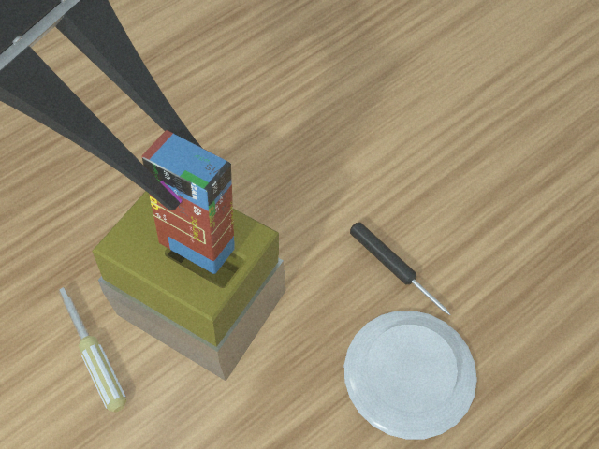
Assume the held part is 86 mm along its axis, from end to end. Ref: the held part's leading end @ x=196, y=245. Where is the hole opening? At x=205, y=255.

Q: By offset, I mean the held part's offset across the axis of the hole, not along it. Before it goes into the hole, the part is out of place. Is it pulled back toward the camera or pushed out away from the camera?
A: Pushed out

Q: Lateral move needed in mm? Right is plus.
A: 4.6 mm

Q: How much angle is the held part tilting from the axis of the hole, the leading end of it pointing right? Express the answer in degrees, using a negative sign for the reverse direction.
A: -1

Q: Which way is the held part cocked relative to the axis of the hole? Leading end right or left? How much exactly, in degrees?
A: 1° left

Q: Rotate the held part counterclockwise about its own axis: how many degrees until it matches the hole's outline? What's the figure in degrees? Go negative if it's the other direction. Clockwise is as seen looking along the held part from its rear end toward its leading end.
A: -1

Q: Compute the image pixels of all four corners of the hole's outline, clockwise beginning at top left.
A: x=188, y=226, x=245, y=258, x=224, y=286, x=166, y=253

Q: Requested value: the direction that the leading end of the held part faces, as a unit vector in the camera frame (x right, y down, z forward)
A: [-0.05, 0.55, 0.83]

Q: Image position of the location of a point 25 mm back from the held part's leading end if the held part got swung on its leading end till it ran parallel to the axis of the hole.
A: x=193, y=223

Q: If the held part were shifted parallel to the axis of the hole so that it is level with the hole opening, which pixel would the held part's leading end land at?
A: x=197, y=251

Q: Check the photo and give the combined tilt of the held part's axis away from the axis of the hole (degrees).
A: 1
